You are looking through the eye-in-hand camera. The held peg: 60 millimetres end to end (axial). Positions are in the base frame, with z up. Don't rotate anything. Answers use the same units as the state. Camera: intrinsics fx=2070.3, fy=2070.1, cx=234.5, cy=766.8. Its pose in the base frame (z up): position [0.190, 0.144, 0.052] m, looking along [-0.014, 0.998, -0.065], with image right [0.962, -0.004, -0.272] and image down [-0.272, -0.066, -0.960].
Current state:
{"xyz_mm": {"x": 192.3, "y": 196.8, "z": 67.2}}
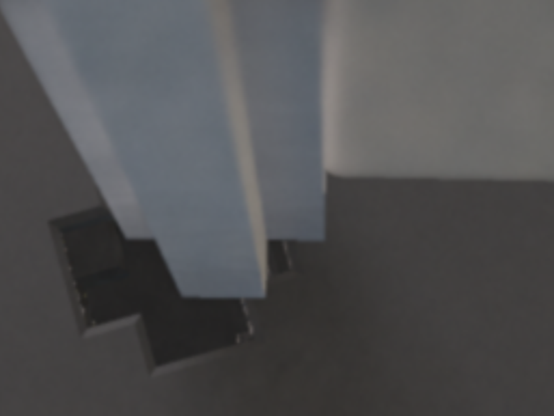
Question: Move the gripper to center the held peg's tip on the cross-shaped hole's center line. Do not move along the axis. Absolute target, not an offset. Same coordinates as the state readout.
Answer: {"x": 189.8, "y": 196.8, "z": 66.2}
